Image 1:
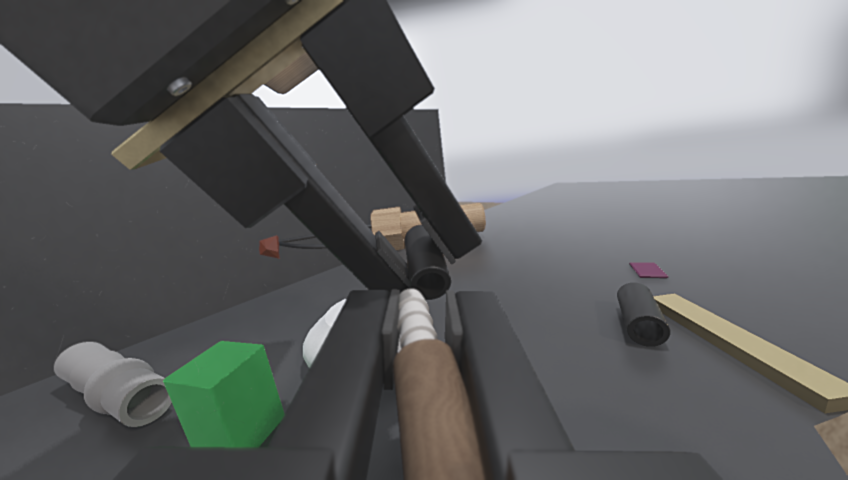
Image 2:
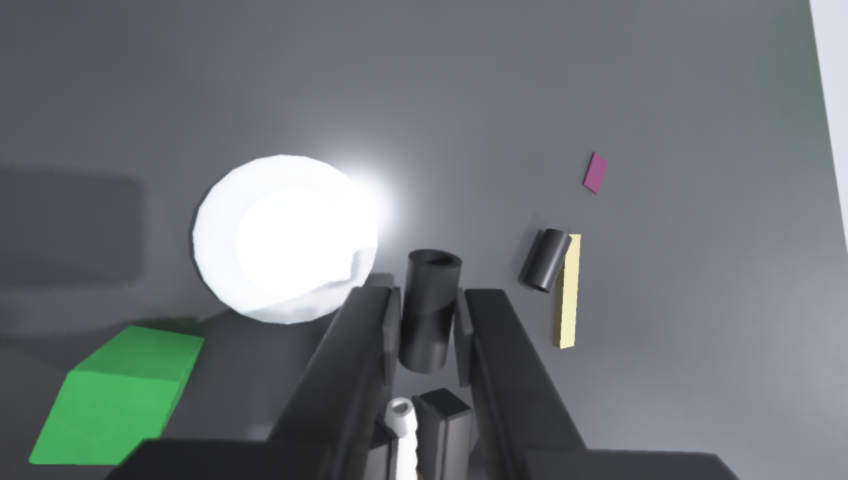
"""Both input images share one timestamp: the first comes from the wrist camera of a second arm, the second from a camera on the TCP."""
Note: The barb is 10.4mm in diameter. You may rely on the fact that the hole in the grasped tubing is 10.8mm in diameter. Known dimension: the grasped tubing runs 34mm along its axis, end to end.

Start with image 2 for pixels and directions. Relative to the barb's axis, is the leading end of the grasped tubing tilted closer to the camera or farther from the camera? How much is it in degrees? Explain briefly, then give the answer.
If it were straight, the grasped tubing would be seen about 57° from end-on
It's seen about 52° from end-on
Its rear end leans 57 - 52 = 5° closer to the camera, so its leading end points farther from the camera
Final answer: Farther, 5 degrees

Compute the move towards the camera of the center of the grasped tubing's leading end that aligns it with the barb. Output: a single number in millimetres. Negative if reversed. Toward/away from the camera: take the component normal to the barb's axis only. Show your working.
Image 2: leading end at (421, 356), barb at (399, 407)
Image 1: leading end at (430, 284), barb at (409, 299)
Let g be the gap along the axis, d the offset away from image 2's camera, and s the offset to the right in image 2
s ≈ 6.9 mm
In image 2 it looks 13.9 mm out along the axis: 0.75 g + 0.66 d - 0.03 s = 13.9
In image 1 it looks 3.8 mm out along the axis: 0.56 g - 0.78 d + 0.29 s = 3.8
Solving: g = 12.8 mm, d = 6.9 mm
Final answer: 6.9

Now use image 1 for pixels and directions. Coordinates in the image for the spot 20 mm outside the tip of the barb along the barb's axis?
(403, 271)

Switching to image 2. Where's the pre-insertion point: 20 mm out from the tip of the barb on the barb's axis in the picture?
(399, 349)

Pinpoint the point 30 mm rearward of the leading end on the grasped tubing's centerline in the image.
(433, 272)

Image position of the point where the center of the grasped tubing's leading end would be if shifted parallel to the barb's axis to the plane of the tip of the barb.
(421, 391)

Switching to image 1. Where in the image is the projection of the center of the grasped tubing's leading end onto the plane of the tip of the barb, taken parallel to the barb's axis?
(437, 303)
